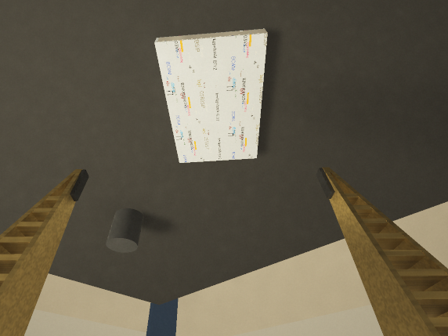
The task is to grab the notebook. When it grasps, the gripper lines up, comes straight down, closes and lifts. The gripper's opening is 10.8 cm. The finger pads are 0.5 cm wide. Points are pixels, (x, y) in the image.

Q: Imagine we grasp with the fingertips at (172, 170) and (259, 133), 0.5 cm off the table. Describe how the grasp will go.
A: It slips out as the fingers close.
